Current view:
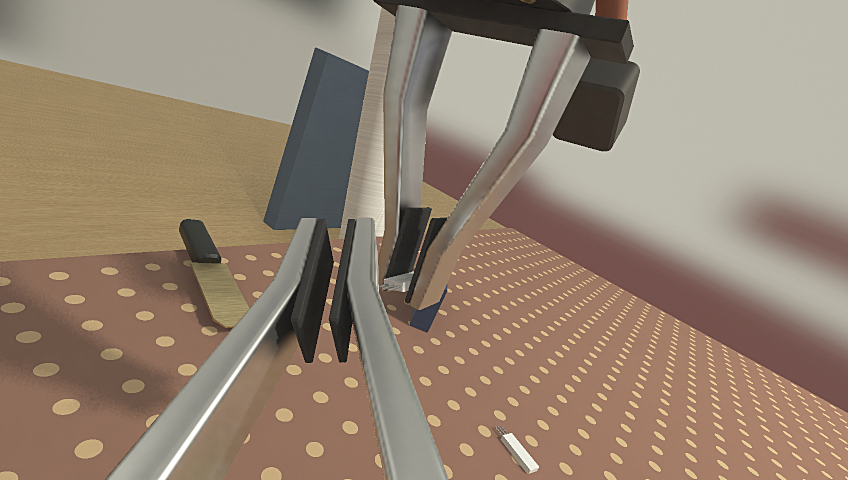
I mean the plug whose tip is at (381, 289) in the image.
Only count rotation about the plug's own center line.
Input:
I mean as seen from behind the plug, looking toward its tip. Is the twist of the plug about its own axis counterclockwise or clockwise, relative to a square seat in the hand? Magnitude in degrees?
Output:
16.4 degrees clockwise
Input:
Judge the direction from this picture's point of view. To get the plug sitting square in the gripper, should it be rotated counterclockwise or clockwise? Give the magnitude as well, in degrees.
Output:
16.4 degrees clockwise
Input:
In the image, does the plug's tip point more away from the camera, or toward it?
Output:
toward
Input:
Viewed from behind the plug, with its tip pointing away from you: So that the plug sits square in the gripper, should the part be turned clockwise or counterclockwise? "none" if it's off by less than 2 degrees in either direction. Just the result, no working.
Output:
counterclockwise
